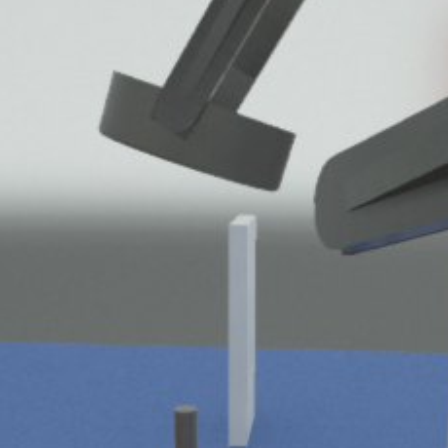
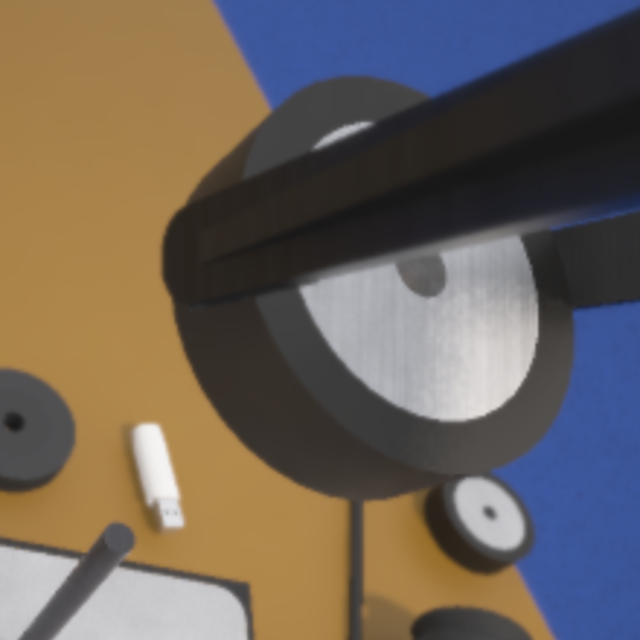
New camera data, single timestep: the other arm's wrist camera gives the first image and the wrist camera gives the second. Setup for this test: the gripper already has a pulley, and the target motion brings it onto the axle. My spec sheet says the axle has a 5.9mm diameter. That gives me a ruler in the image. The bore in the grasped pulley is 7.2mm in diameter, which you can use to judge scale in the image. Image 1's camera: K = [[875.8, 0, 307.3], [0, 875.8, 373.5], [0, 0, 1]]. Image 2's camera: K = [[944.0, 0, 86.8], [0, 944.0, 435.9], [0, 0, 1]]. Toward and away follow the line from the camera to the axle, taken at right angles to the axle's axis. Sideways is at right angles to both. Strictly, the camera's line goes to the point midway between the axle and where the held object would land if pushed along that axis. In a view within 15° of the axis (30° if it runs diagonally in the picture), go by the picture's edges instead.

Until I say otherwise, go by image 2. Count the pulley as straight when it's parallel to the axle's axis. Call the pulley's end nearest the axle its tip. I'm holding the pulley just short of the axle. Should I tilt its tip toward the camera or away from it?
Toward the camera.

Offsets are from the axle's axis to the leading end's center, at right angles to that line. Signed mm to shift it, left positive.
2.8 mm

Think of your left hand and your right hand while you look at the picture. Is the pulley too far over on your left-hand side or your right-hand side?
It's too far over on the right-hand side.

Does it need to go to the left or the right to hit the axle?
left

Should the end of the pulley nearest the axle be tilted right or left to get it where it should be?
right
